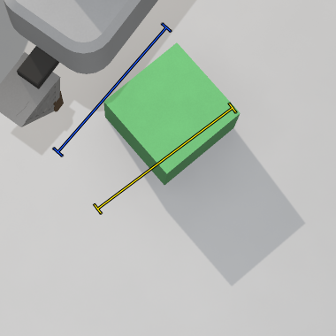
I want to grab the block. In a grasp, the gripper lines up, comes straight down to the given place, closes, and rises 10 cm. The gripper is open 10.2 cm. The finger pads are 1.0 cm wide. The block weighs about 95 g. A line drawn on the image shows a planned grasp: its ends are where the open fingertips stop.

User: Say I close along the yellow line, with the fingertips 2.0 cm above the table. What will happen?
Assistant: It's held firmly, and lifts cleanly.
